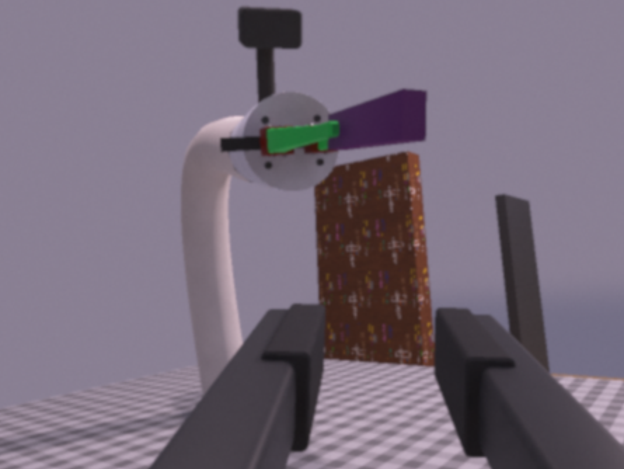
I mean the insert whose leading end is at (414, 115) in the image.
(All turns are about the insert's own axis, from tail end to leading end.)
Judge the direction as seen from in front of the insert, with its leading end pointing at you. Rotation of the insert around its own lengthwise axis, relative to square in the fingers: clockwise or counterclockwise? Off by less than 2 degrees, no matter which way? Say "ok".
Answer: Clockwise
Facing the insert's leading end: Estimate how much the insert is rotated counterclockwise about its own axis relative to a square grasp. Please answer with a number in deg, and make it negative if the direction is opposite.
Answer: -5.0
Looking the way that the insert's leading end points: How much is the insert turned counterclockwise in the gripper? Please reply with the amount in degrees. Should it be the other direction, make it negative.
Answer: 5.0
